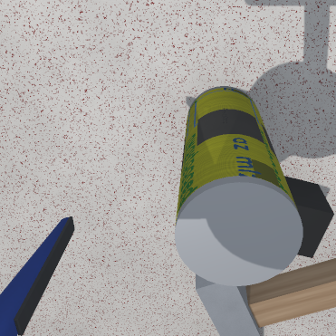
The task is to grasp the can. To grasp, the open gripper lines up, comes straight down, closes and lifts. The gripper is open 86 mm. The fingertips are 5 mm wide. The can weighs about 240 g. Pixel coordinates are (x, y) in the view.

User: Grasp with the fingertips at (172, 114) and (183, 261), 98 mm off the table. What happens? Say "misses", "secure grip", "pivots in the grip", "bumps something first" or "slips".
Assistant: slips
